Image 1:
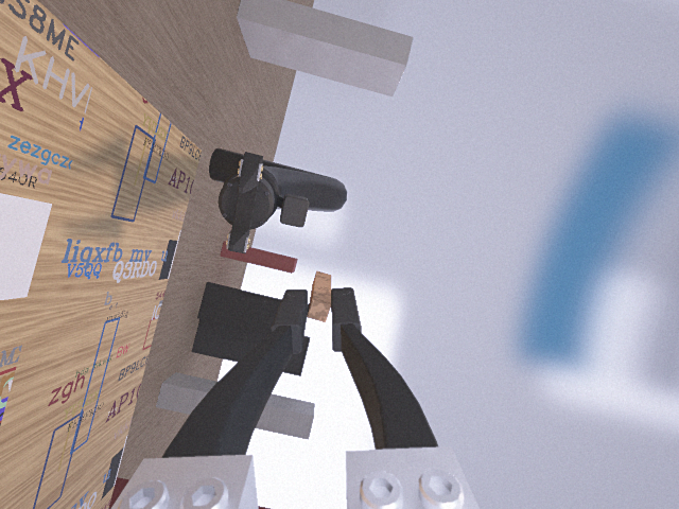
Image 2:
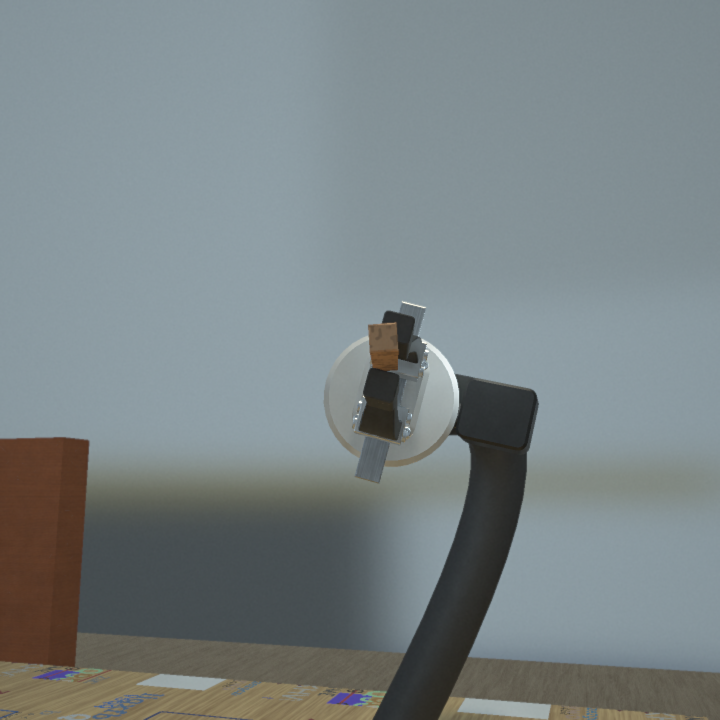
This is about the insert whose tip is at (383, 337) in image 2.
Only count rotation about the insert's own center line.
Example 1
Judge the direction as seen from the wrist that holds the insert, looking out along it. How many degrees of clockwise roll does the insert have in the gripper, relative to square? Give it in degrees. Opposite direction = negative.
19
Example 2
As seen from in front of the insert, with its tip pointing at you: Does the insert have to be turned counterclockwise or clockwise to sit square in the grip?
Clockwise
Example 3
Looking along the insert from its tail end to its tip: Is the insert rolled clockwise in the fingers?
Yes
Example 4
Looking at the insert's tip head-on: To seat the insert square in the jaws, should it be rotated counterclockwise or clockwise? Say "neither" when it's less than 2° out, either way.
Clockwise
